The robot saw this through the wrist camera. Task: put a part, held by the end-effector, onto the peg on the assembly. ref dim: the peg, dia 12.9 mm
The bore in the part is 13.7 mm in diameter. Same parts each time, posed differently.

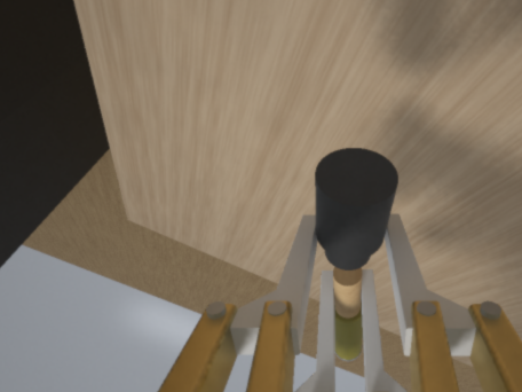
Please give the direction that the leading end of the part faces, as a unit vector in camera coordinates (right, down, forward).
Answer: [-0.04, 0.64, 0.77]

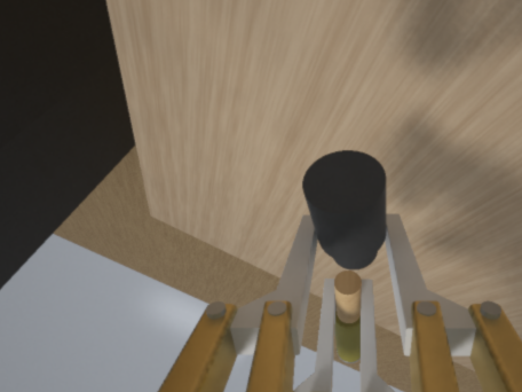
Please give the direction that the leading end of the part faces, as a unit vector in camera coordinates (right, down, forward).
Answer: [0.12, 0.59, 0.80]

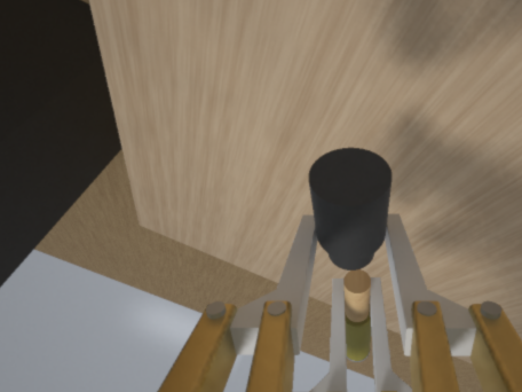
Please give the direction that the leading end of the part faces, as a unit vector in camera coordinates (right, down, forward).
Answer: [0.04, 0.64, 0.77]

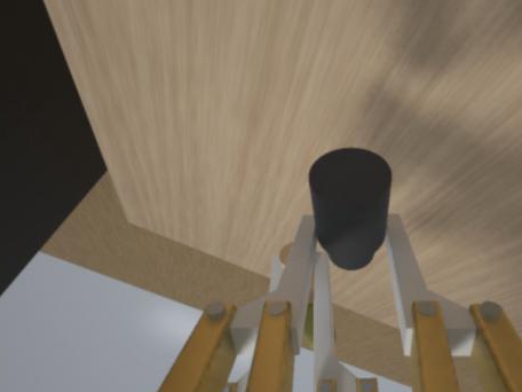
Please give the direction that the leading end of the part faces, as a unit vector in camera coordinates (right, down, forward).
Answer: [0.04, 0.64, 0.77]

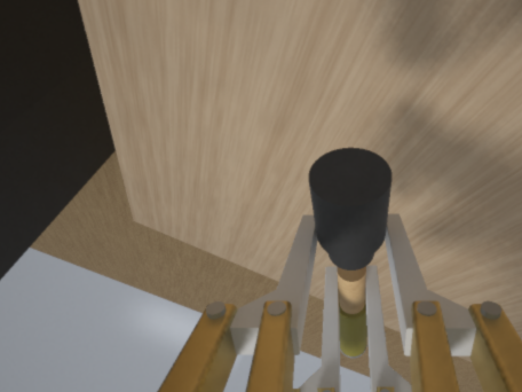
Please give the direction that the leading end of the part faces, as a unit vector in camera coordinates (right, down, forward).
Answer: [0.04, 0.64, 0.77]

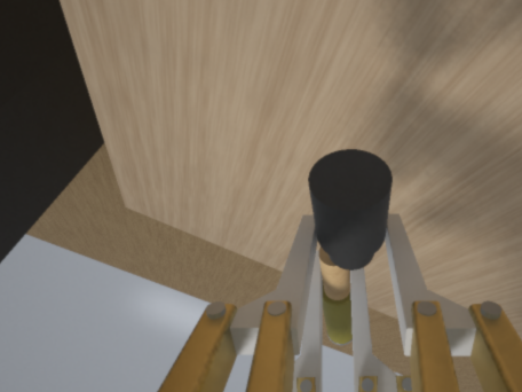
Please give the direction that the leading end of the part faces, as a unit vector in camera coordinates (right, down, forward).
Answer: [0.04, 0.61, 0.79]

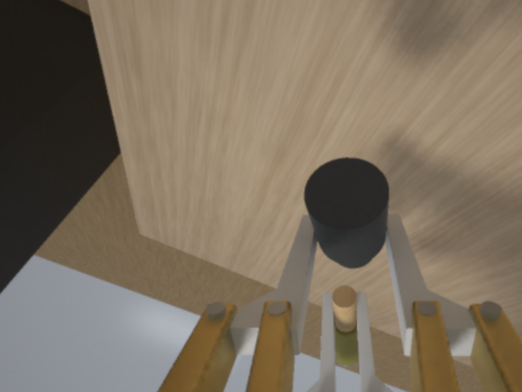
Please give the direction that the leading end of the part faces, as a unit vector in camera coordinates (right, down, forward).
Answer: [0.09, 0.48, 0.87]

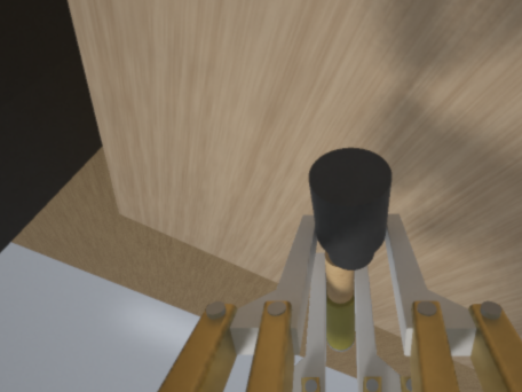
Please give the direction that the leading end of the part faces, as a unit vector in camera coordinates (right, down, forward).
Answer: [0.04, 0.64, 0.77]
